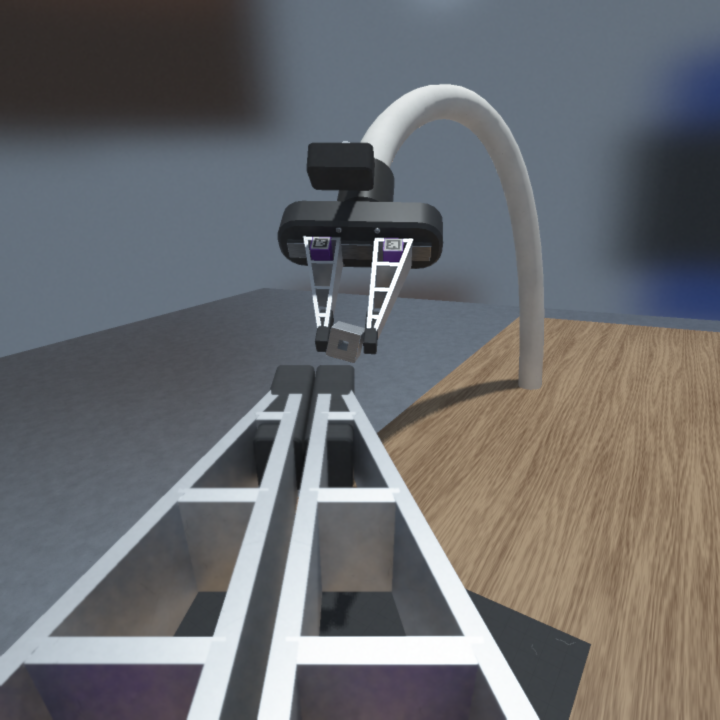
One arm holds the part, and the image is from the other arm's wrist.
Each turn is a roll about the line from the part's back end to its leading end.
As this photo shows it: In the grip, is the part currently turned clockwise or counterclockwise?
clockwise
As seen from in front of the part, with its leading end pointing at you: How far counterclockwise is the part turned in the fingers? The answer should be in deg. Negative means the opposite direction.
-11
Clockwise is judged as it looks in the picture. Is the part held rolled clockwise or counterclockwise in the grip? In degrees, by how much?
clockwise, 11°
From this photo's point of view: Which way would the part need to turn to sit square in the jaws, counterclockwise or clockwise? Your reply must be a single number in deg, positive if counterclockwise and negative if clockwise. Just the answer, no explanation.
11
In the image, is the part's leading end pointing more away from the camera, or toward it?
toward
